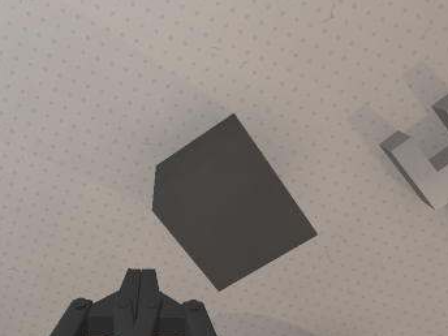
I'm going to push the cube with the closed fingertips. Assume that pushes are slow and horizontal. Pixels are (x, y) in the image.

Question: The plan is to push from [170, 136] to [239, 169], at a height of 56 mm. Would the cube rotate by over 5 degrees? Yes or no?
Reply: Yes
